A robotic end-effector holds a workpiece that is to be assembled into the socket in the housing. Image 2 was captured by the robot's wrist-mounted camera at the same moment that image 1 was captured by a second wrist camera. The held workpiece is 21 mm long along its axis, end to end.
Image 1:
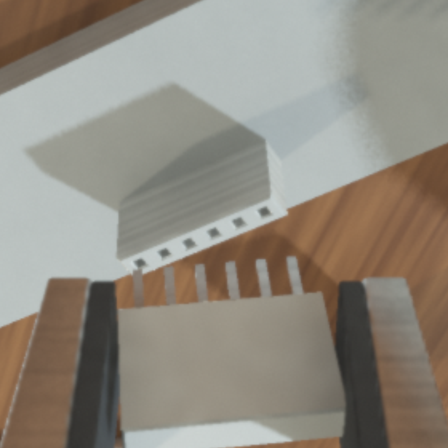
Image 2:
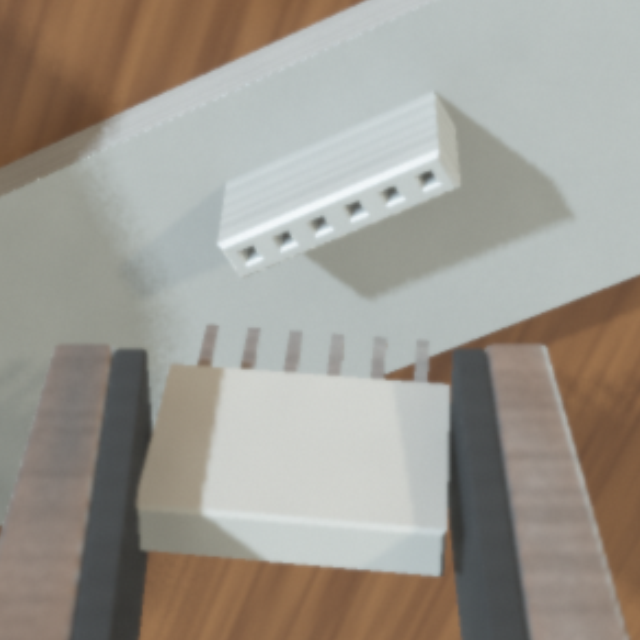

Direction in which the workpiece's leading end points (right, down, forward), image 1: [-0.10, -0.53, 0.84]
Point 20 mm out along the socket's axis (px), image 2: (332, 381)
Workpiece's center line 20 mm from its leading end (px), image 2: (290, 530)
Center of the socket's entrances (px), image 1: (200, 238)
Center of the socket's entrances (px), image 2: (337, 218)
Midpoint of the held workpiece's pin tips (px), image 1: (214, 266)
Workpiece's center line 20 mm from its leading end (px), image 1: (234, 424)
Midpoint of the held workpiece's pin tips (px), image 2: (317, 337)
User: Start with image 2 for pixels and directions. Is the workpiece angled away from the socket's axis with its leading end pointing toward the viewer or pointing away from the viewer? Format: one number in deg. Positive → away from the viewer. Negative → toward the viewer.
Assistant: -1
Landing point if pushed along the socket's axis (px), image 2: (320, 267)
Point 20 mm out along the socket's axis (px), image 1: (204, 380)
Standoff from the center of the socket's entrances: 9 mm
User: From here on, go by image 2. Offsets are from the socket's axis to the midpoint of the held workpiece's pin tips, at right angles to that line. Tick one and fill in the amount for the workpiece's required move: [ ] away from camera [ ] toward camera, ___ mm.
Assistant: Toward camera, 5 mm
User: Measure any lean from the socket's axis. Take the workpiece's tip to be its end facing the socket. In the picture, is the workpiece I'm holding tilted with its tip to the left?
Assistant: No
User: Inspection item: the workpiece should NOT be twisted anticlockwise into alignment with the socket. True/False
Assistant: False
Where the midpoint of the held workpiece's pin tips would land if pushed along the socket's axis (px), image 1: (212, 207)
